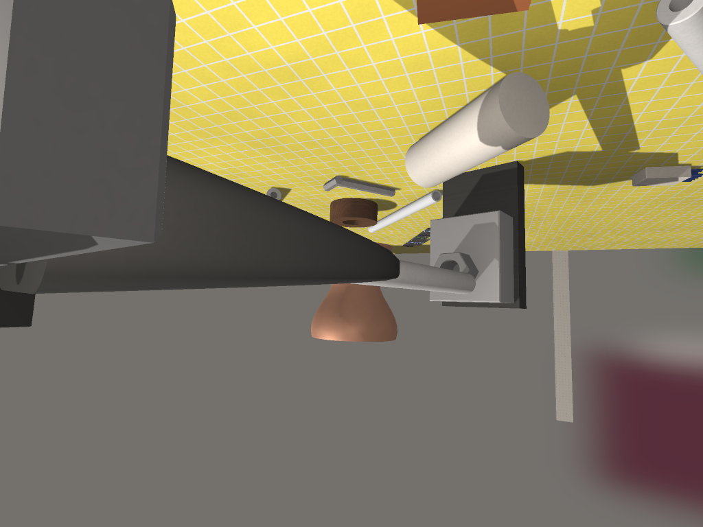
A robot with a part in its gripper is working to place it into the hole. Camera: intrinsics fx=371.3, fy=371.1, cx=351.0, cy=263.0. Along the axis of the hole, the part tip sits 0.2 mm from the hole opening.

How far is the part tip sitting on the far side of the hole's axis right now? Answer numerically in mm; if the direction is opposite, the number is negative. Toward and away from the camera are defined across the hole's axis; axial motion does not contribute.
-9
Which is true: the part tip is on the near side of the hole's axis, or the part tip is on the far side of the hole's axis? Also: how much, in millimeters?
near side, 9 mm
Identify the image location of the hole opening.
(449, 270)
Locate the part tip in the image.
(465, 283)
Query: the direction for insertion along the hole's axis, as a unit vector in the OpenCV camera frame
[0.67, 0.10, 0.74]
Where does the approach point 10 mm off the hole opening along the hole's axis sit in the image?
(439, 268)
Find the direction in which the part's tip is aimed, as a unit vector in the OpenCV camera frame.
[0.66, 0.10, 0.74]
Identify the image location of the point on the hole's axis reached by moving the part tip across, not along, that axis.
(449, 270)
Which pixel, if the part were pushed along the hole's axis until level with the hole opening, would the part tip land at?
(465, 283)
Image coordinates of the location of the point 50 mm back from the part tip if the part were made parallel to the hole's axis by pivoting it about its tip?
(406, 274)
